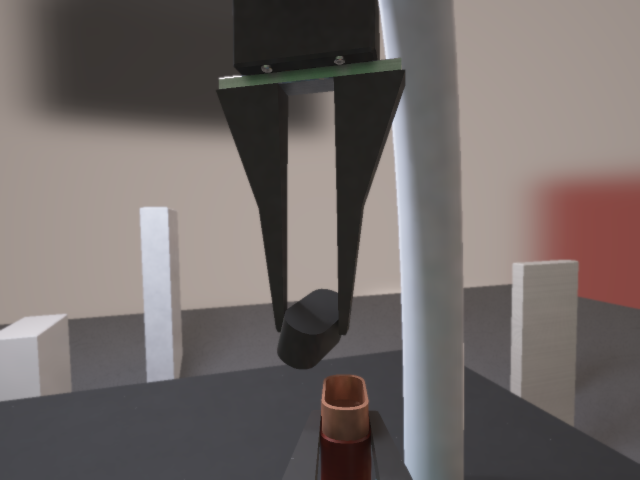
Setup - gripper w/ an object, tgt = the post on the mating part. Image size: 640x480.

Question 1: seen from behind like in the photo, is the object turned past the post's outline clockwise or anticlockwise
clockwise
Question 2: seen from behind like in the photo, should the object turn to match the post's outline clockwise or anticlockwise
anticlockwise
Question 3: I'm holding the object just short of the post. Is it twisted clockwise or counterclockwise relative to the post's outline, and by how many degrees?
Clockwise, 27.0 degrees.
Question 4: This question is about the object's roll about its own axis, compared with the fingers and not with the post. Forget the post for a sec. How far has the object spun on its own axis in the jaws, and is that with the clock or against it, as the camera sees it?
20.8 degrees with the clock
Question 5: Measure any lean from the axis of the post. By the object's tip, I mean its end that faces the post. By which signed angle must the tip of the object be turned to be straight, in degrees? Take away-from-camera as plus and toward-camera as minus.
-26.6°
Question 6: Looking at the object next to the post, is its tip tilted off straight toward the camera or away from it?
Its tip is tilted off away from the camera.
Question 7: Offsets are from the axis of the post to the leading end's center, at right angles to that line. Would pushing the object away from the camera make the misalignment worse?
Yes
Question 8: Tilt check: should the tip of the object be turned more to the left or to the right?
right
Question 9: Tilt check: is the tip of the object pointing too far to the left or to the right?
left
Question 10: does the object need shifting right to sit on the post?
yes
